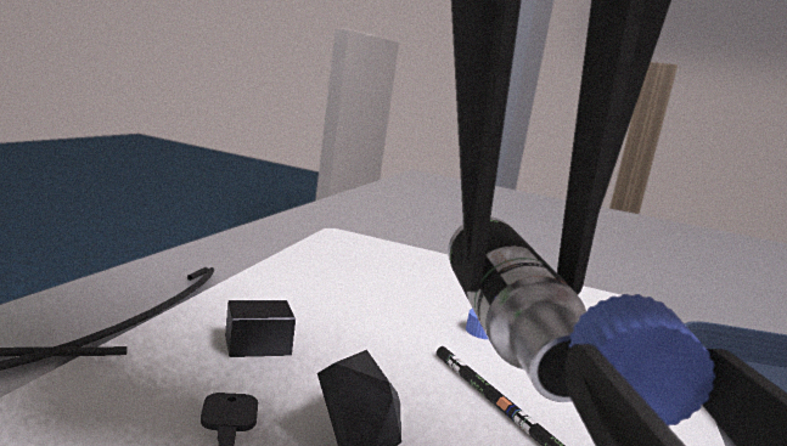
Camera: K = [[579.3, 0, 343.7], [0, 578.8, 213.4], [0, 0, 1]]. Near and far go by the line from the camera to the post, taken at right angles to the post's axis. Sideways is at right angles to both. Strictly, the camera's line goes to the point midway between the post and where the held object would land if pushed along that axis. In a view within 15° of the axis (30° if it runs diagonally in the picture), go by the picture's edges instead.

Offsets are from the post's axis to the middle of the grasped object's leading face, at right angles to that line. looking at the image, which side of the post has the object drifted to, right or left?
right
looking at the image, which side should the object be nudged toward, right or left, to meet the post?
left
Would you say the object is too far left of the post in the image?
No
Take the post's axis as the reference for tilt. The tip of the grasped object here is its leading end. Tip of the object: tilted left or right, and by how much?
Right by 8°
